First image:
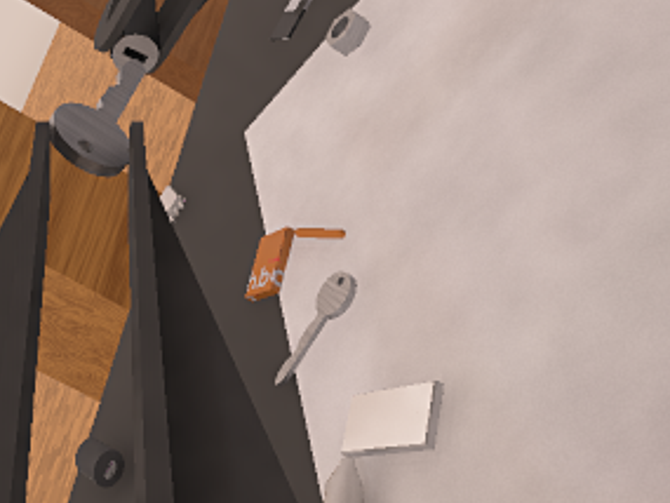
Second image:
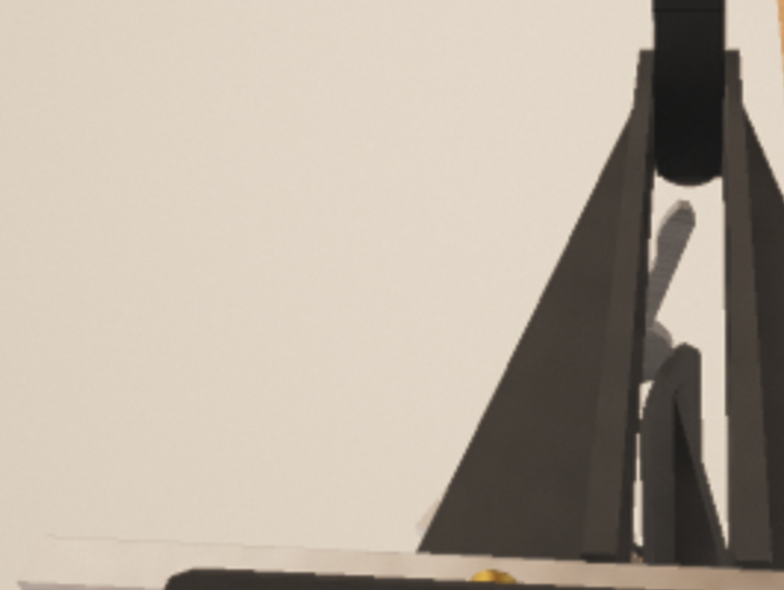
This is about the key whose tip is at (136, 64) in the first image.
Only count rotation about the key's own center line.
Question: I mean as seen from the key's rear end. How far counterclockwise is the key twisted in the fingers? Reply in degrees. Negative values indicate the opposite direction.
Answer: -30
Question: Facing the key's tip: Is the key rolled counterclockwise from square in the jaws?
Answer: yes
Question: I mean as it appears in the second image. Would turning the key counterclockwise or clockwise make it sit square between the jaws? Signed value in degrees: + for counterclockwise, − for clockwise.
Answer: -30
